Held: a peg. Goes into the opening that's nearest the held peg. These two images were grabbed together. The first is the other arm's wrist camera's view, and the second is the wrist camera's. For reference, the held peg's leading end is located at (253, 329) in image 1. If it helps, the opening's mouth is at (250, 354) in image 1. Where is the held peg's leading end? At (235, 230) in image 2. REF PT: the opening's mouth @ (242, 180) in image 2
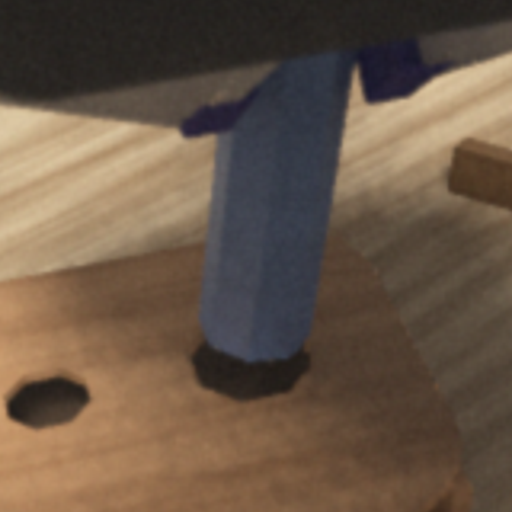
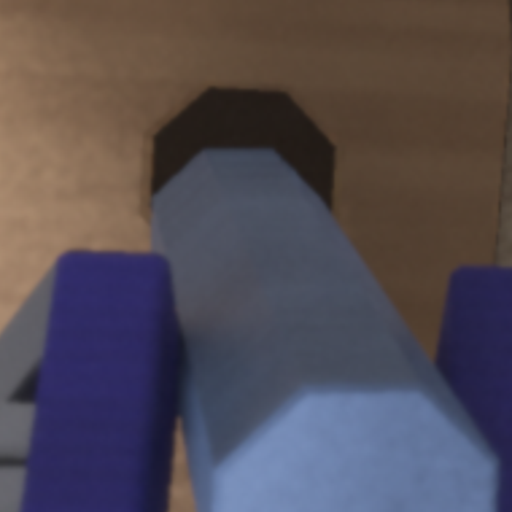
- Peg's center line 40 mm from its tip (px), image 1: (287, 77)
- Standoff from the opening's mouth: 7.6 mm
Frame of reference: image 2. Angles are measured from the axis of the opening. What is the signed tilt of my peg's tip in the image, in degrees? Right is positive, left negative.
-10°
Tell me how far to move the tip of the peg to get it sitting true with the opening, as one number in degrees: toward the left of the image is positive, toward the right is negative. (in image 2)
-10°
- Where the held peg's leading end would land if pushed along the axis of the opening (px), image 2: (241, 209)
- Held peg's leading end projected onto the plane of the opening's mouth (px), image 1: (256, 367)
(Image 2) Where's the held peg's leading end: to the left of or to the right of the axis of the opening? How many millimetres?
Left, 0.1 mm
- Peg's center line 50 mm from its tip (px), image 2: (314, 419)
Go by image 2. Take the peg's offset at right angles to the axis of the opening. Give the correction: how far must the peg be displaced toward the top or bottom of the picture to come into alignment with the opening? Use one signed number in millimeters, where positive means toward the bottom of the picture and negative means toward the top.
-2.9 mm
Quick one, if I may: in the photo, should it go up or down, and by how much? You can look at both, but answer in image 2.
Up, 2.9 mm
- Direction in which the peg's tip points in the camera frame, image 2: [-0.23, -0.13, 0.96]
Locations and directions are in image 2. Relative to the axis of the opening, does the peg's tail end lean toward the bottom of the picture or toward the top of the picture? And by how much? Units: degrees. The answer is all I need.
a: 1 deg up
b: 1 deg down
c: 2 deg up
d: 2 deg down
c
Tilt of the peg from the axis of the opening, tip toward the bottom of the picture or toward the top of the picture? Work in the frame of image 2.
Down
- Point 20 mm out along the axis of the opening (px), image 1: (244, 250)
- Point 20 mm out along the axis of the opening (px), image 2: (225, 237)
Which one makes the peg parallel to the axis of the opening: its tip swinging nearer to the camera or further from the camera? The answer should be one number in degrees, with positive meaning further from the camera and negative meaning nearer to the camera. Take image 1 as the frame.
5
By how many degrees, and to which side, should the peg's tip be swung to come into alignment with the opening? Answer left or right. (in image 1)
9 degrees, right
